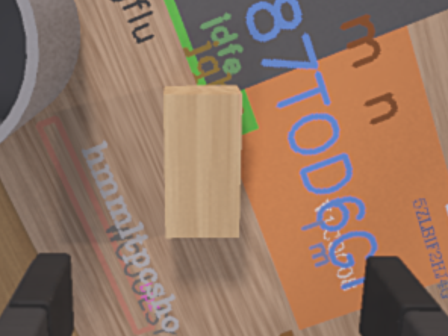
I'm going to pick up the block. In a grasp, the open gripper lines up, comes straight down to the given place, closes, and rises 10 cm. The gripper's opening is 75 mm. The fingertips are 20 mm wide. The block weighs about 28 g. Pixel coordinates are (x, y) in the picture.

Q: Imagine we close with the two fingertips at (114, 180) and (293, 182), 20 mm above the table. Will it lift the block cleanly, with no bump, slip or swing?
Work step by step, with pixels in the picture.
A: Way in: clear.
The fingers overlap it by 5 mm from their tips.
Width at the pads: 30 mm
Once gripped, the pads press on it head-on.
Weight: about 28 g
Center of mass: (201, 160), 7 mm horizontally from the middle of where it's gripped
The pads can hold that.
Answer: Yes.
